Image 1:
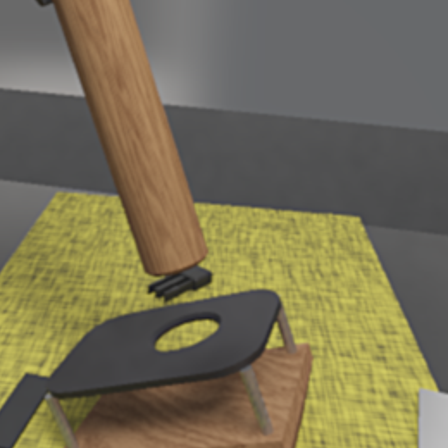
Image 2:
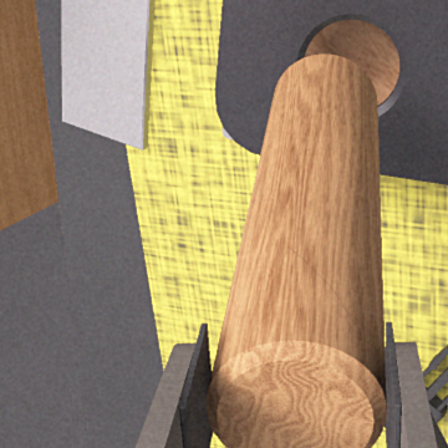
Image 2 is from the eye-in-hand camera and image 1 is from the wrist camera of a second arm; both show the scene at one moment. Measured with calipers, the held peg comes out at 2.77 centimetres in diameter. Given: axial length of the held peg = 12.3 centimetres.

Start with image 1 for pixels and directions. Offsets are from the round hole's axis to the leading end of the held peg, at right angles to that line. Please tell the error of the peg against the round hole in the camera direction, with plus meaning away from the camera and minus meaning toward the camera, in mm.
-2.2 mm
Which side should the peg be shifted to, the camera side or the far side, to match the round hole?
The far side, 2.2 mm.
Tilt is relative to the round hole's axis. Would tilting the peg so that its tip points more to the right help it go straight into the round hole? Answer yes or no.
yes
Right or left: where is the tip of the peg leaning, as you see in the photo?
left
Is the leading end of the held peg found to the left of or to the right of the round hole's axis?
Right
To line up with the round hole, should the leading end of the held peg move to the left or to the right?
Left
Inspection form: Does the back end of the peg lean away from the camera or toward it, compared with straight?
The back end leans 3° away from the camera.
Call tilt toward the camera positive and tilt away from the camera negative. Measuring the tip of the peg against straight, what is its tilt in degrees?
+3°
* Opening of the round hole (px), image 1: (184, 330)
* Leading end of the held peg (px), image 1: (177, 265)
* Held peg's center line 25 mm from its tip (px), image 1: (159, 208)
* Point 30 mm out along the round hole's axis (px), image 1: (161, 267)
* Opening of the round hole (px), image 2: (351, 70)
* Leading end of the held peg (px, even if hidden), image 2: (325, 102)
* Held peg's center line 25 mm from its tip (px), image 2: (321, 142)
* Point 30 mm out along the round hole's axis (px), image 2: (351, 104)
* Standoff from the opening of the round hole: 28.7 mm
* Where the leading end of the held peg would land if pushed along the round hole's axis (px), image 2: (327, 69)
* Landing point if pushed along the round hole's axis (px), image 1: (200, 327)
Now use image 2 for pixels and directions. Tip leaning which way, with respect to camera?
Toward the camera.
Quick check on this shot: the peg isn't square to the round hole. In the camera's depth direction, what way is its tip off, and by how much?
Toward the camera, 4°
